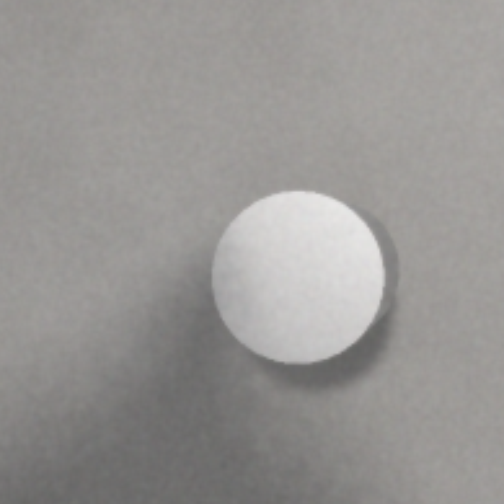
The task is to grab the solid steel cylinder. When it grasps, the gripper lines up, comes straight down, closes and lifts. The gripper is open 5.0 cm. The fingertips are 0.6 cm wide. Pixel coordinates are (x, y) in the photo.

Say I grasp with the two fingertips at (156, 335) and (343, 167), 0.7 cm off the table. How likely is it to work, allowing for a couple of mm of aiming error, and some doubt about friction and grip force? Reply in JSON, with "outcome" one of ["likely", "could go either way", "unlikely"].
{"outcome": "unlikely"}
